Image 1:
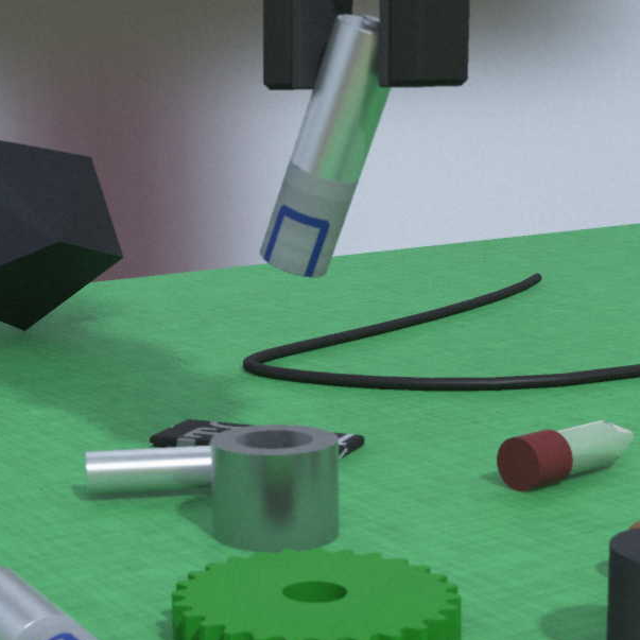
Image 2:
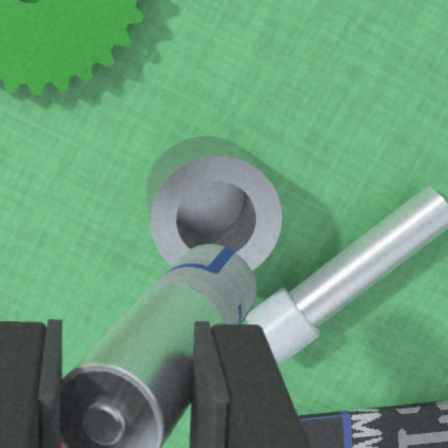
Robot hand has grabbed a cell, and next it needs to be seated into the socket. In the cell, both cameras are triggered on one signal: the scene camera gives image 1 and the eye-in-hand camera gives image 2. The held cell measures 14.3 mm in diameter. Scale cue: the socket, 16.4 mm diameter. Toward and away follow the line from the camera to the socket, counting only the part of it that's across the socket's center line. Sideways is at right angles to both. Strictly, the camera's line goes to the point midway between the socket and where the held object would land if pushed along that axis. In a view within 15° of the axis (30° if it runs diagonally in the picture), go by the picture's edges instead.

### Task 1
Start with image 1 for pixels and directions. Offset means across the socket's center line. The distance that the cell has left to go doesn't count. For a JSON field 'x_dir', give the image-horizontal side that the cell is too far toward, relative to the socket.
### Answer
right
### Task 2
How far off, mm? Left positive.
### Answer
-4.4 mm
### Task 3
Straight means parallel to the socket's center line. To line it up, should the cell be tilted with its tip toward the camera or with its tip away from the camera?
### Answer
Tilt it 12° with its tip toward the camera.
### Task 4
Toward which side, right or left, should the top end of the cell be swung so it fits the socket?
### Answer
left
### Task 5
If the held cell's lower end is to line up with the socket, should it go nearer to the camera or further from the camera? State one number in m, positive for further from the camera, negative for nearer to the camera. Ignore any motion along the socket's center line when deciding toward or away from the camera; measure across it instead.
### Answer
+0.0023
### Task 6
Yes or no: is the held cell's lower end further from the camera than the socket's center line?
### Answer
no
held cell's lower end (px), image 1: [292, 263]
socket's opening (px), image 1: [274, 439]
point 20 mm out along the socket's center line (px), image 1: [272, 346]
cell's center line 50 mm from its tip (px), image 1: [373, 25]
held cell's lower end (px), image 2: [214, 284]
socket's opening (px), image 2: [216, 219]
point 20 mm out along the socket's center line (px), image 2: [229, 250]
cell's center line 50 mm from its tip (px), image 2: [105, 421]
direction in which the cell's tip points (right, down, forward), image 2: [0.38, -0.21, 0.90]
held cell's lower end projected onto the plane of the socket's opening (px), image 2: [191, 221]
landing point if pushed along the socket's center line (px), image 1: [295, 441]
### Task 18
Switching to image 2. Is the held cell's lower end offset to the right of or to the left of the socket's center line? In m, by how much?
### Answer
left, 0.0047 m
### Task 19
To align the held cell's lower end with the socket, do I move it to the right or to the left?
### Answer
right
